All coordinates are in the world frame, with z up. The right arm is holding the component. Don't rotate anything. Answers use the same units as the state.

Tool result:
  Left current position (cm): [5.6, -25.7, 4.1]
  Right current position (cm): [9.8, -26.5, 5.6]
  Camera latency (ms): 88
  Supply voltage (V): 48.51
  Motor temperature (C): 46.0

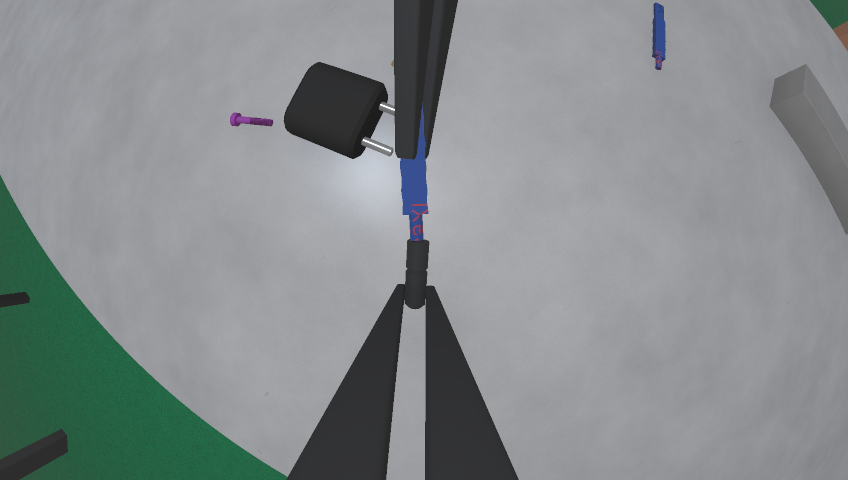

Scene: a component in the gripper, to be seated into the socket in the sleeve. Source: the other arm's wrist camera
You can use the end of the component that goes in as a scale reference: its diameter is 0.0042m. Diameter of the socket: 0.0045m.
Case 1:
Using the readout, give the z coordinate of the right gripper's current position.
5.6 cm

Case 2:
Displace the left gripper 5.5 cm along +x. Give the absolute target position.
[11.1, -25.7, 4.1]
